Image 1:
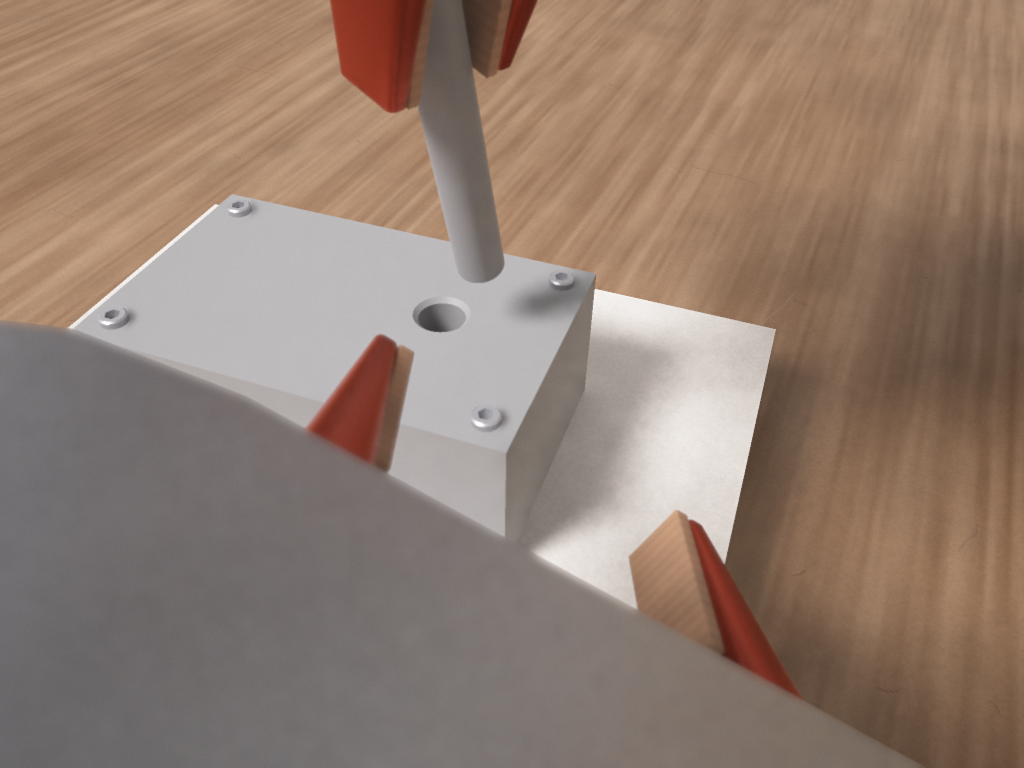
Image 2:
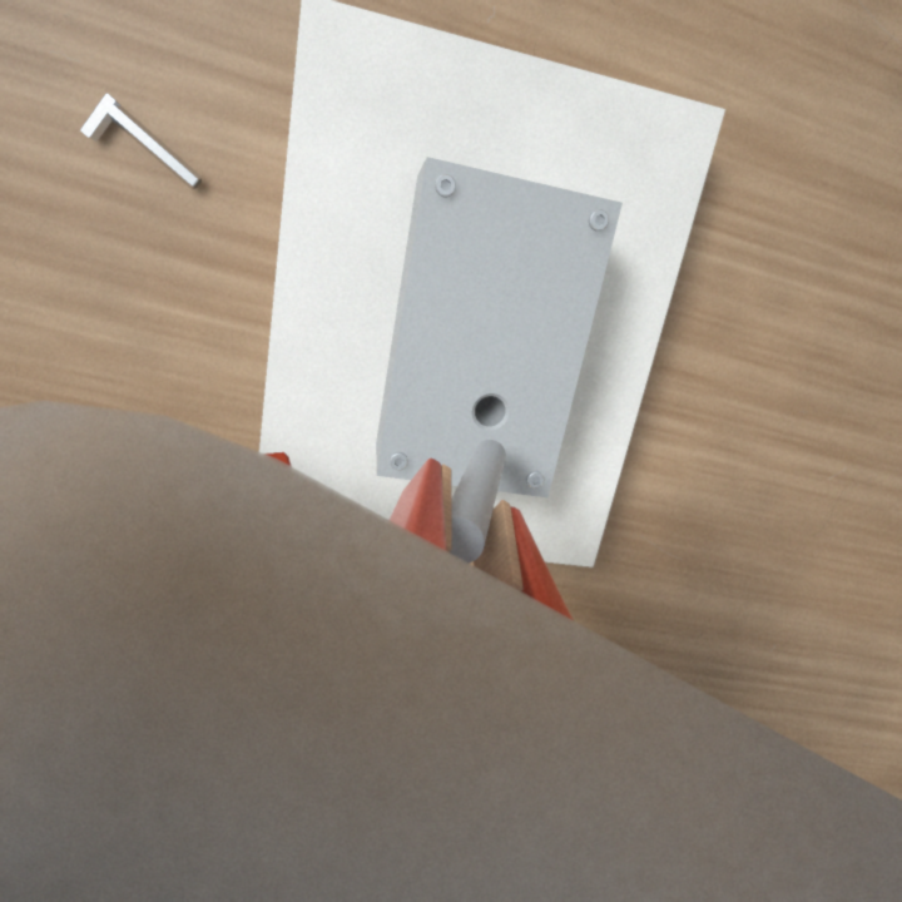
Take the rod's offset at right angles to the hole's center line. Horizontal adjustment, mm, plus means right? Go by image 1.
-7.1 mm
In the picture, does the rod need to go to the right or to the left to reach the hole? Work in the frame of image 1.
It needs to go to the left.
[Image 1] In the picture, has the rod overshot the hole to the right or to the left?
It has overshot to the right.
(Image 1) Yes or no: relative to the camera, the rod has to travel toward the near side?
No
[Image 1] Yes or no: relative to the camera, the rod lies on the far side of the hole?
No
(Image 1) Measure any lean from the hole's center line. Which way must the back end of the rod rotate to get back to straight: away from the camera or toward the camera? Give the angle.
Away from the camera, 15.2°
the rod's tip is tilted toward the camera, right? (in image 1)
no
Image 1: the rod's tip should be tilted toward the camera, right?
yes
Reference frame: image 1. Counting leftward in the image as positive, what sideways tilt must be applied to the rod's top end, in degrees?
-7.6°
